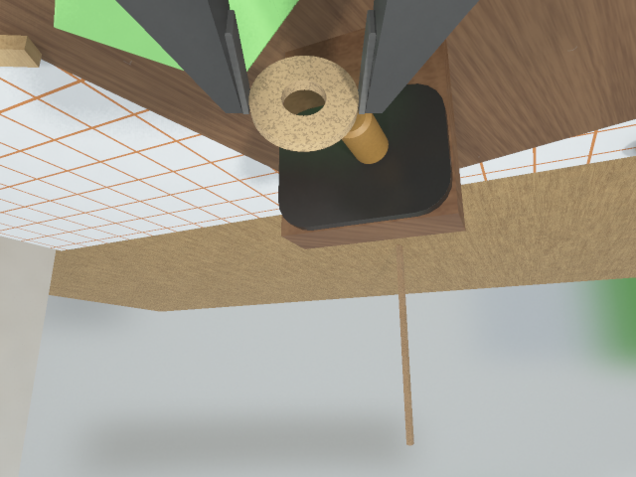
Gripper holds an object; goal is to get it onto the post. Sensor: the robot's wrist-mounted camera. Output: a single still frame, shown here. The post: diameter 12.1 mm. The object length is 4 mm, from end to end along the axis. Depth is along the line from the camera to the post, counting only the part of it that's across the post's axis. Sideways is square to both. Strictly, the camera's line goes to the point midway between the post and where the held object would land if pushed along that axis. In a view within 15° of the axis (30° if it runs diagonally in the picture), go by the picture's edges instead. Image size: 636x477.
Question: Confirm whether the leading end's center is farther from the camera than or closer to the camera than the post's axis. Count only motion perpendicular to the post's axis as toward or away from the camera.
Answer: Farther
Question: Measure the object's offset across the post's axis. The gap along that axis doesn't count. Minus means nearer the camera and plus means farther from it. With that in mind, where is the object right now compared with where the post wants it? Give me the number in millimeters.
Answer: +5.5 mm
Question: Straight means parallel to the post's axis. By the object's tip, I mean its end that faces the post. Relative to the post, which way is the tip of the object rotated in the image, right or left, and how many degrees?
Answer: Left, 24 degrees
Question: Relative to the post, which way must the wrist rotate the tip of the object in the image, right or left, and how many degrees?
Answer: Right, 24 degrees
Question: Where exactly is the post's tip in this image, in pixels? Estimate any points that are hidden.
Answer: (350, 117)
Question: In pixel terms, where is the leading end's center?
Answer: (304, 107)
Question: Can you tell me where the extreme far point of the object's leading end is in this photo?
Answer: (280, 70)
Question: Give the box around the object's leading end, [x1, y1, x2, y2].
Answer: [251, 66, 357, 151]
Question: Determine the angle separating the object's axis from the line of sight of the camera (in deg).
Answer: 39 degrees
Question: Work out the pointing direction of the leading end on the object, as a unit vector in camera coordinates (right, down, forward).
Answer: [0.00, 0.39, 0.92]
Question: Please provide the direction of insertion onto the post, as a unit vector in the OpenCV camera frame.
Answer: [0.40, 0.26, 0.88]
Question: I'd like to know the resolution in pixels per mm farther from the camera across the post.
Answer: 2.7
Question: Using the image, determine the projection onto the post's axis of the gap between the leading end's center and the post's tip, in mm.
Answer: 10.6 mm
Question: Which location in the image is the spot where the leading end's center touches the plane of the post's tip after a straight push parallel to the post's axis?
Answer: (318, 124)
